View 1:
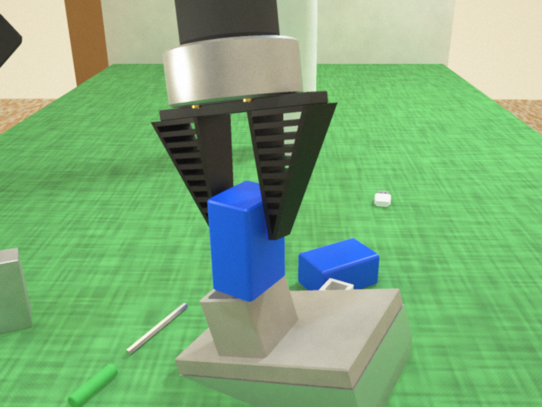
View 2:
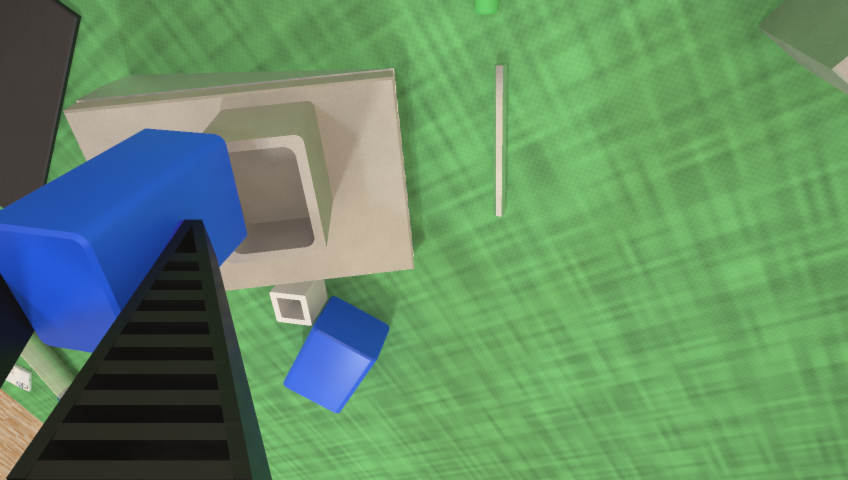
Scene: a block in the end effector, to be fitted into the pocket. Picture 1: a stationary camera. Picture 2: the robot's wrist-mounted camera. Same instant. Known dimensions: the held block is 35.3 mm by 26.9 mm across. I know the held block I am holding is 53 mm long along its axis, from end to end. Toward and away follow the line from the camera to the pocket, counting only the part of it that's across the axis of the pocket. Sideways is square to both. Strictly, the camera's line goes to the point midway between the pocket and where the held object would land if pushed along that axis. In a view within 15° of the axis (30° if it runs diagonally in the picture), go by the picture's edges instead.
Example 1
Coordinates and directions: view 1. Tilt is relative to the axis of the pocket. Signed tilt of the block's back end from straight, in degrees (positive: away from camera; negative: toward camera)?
-10°
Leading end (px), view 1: (249,282)
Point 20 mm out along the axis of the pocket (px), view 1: (231,252)
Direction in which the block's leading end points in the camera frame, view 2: [0.20, -0.55, 0.81]
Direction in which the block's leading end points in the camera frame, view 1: [0.02, 0.92, 0.38]
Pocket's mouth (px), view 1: (241,283)
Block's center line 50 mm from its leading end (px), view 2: (70,289)
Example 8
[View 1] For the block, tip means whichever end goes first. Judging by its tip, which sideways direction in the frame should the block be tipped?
Right
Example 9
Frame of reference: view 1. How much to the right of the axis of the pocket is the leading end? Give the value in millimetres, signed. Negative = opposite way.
4.5
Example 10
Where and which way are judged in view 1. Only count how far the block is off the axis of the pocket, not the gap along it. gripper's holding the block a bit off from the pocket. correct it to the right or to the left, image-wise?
to the left
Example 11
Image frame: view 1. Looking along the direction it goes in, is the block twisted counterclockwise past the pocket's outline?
No.
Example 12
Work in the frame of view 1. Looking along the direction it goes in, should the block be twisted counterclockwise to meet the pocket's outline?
Yes.
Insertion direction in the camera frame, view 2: [-0.09, -0.52, 0.85]
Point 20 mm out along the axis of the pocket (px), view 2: (249,235)
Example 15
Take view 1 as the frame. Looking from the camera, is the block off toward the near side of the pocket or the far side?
Near side
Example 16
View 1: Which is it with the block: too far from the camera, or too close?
Too close to the camera, 18.5 mm.
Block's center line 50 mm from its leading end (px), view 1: (246,199)
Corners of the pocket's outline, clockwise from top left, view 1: (205,299), (239,270), (276,268), (244,298)
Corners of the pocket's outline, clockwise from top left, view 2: (200,155), (293,145), (316,245), (233,255)
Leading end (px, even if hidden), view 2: (198,185)
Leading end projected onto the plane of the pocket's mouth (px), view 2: (203,176)
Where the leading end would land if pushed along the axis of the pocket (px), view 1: (253,292)
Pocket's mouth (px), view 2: (262,203)
